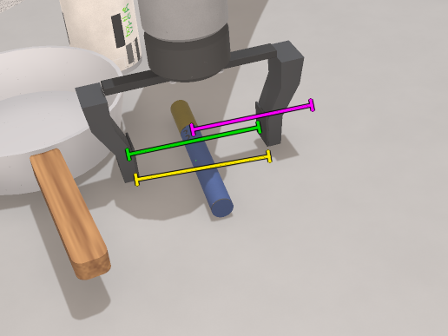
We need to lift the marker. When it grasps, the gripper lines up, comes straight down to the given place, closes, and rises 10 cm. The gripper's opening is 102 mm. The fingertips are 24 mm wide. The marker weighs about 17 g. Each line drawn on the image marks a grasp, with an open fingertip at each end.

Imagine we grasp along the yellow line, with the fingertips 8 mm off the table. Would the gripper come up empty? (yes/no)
no
